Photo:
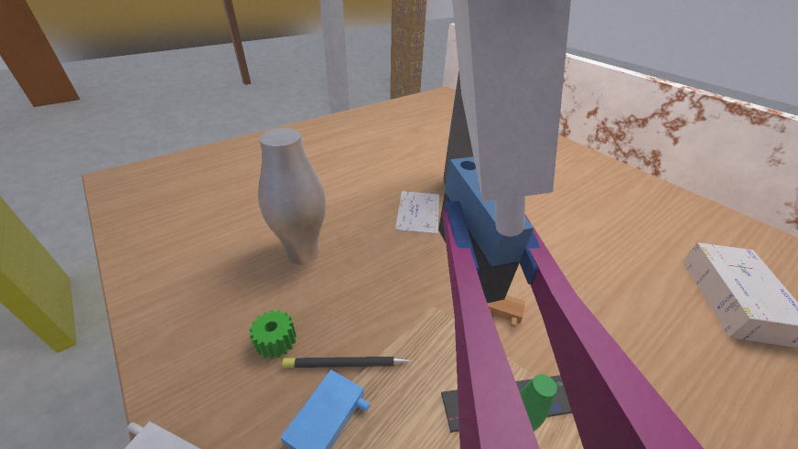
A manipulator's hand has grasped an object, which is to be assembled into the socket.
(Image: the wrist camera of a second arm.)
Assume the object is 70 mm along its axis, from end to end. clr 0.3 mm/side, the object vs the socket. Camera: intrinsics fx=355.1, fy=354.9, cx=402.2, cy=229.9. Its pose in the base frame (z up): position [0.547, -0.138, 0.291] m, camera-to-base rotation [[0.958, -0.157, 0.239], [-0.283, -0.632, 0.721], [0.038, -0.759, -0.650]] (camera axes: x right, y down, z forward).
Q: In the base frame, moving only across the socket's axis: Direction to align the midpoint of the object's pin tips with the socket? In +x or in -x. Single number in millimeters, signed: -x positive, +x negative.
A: -13.7

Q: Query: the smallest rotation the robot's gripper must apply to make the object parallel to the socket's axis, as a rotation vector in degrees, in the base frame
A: [4, 14, 1]
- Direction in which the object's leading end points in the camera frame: [0.21, 0.72, 0.66]
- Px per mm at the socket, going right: 3.1

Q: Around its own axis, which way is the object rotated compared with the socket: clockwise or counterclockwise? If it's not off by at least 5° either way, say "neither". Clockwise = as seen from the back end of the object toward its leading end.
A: Clockwise

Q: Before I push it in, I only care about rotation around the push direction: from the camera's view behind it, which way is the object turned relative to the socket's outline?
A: Clockwise
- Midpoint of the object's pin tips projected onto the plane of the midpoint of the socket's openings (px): [481, 245]

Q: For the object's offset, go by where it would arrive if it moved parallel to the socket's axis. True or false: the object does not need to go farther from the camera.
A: False

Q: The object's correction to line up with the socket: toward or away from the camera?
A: Away
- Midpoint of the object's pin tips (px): [498, 185]

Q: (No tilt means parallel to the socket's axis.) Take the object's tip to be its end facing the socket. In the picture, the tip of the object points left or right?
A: right

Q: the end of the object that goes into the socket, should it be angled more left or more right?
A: left

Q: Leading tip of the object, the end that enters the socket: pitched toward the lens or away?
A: Away

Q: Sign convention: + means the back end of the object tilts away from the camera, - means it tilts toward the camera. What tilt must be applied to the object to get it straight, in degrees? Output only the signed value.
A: +5
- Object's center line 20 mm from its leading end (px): [495, 104]
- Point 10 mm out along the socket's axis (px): [494, 163]

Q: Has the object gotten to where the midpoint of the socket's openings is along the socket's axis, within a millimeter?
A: No
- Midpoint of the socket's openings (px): [487, 189]
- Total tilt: 15°
